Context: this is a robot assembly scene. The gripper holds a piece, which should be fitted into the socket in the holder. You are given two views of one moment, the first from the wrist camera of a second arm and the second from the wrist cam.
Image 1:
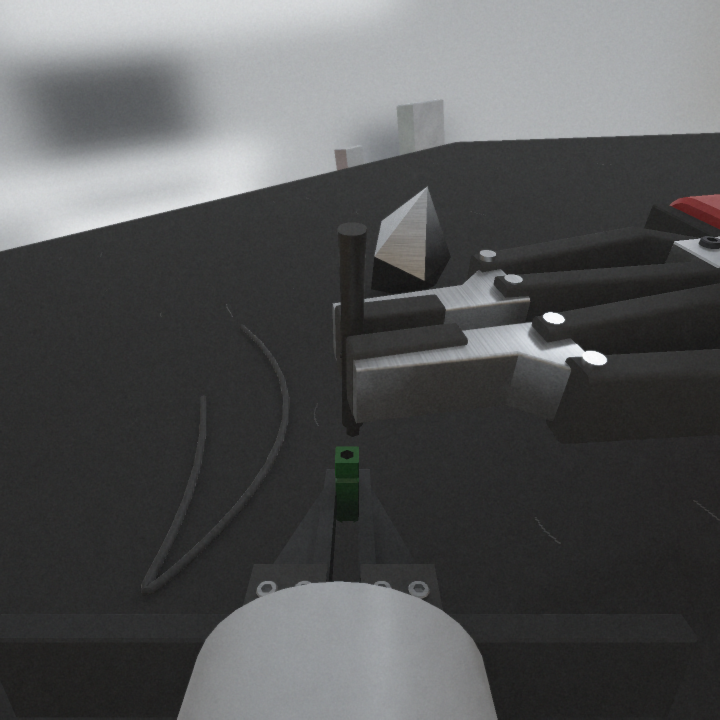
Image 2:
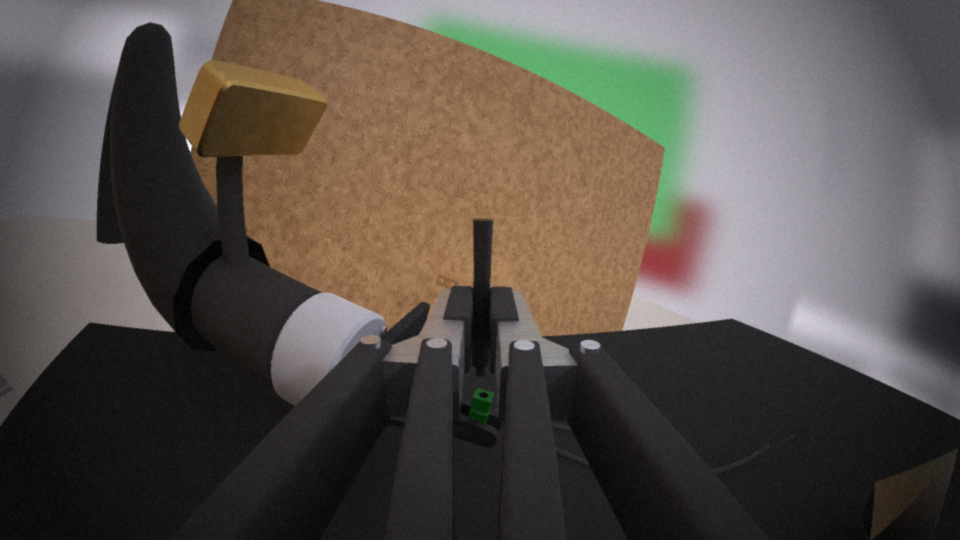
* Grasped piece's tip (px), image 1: (352, 432)
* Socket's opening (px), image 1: (347, 454)
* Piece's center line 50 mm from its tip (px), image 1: (352, 260)
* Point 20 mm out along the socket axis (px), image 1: (346, 395)
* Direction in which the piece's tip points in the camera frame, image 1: [-0.01, 0.79, 0.61]
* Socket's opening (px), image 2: (483, 395)
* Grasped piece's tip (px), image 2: (479, 374)
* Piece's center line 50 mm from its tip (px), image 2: (482, 240)
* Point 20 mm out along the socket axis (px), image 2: (493, 352)
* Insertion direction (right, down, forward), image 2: [-0.18, 0.94, 0.30]
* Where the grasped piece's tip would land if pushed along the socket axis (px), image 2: (475, 395)
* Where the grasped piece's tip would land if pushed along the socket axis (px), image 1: (353, 461)
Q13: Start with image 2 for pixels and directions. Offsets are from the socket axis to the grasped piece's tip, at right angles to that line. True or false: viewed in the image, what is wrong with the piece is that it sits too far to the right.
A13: False
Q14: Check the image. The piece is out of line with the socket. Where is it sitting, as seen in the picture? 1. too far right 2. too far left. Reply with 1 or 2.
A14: 2
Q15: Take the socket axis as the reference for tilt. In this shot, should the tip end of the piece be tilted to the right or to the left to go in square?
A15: It should be tilted to the left.
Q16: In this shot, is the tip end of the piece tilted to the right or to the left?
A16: It's tilted to the right.
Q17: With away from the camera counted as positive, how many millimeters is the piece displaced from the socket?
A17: -1.4 mm
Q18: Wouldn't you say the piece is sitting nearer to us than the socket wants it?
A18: Yes
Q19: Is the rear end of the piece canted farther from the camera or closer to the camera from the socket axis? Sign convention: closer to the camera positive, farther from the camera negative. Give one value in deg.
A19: -0.6
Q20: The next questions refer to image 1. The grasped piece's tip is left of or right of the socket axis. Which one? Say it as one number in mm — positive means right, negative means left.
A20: 1.7
